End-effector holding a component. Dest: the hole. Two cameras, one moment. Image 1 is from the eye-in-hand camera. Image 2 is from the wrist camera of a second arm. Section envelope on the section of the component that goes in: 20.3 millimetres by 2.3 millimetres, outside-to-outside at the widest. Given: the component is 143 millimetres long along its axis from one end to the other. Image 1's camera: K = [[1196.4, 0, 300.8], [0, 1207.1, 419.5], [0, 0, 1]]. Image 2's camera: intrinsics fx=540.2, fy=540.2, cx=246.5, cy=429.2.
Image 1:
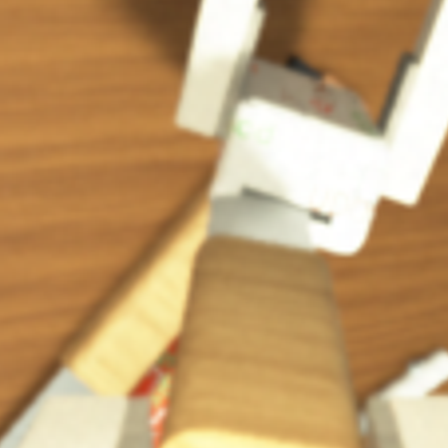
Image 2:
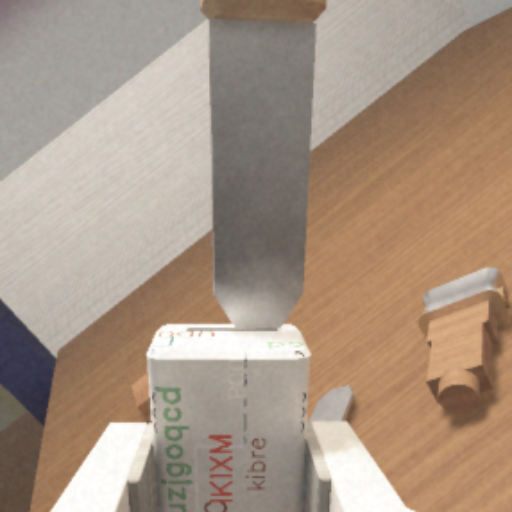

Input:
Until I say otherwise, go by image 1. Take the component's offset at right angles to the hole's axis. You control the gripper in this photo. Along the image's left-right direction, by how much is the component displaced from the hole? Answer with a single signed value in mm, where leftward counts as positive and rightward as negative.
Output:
+6 mm
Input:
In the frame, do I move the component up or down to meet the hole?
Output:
down
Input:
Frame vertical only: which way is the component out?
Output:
Toward the top
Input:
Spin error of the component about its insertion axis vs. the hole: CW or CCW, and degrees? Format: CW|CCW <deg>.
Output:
CCW 8
